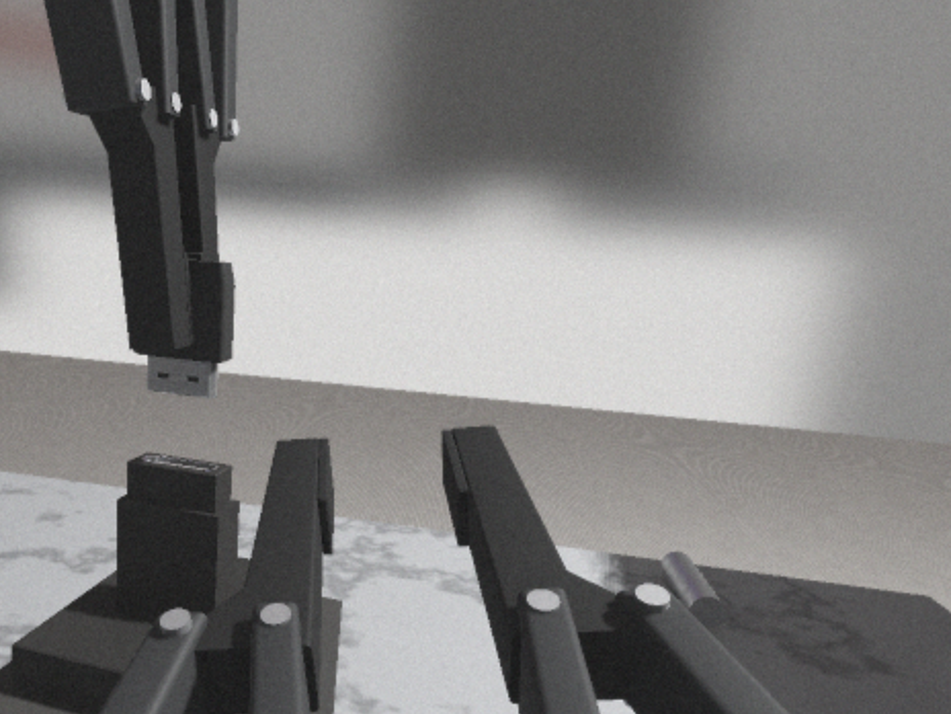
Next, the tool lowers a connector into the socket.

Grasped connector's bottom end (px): (181, 393)
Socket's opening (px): (179, 462)
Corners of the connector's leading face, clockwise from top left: (144, 390), (152, 387), (219, 396), (212, 399)
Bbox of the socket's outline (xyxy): [144, 456, 215, 469]
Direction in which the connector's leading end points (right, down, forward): [-0.06, 0.97, 0.23]
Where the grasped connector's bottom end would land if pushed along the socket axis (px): (179, 462)
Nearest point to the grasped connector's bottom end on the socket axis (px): (181, 393)
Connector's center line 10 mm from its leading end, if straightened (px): (182, 358)
